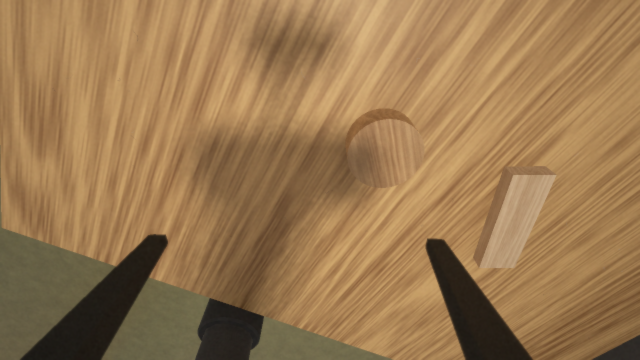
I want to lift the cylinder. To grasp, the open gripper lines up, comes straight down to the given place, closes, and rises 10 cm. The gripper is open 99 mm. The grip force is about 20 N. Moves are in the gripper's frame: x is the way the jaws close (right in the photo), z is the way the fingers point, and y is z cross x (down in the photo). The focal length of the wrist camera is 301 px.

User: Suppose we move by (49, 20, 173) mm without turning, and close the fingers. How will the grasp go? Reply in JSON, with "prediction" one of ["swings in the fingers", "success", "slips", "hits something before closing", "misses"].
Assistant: {"prediction": "slips"}

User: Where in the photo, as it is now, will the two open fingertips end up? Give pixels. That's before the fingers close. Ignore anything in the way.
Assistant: (312, 125) and (422, 126)

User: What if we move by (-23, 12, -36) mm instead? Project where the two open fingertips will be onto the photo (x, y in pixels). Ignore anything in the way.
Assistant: (48, 348) and (376, 355)
